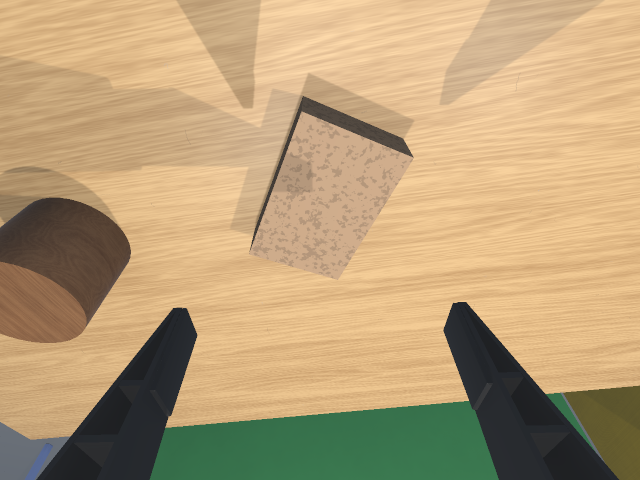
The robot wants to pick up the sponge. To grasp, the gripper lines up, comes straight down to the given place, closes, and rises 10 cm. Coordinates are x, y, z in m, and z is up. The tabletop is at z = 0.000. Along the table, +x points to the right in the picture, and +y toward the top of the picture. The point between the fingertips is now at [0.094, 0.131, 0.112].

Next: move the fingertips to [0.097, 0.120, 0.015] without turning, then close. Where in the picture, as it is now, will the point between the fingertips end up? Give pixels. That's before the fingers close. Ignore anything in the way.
[322, 199]

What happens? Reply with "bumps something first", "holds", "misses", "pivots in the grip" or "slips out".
holds
